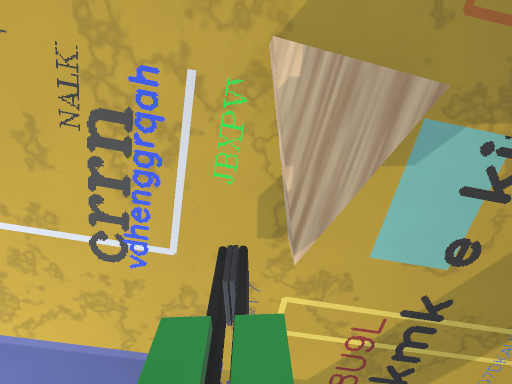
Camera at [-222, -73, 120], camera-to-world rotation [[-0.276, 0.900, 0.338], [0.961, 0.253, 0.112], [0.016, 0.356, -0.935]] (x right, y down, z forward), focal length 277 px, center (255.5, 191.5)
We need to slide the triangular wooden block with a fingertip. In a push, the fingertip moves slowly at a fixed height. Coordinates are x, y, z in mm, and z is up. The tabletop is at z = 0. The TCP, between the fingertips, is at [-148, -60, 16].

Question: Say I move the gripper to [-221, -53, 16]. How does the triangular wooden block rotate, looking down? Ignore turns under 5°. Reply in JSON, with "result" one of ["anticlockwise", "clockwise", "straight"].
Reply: {"result": "clockwise"}

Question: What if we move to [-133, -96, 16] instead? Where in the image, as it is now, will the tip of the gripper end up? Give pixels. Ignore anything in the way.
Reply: [147, 273]

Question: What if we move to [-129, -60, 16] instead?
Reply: [224, 297]

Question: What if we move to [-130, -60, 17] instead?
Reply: [224, 299]

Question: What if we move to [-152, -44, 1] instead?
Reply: [268, 248]
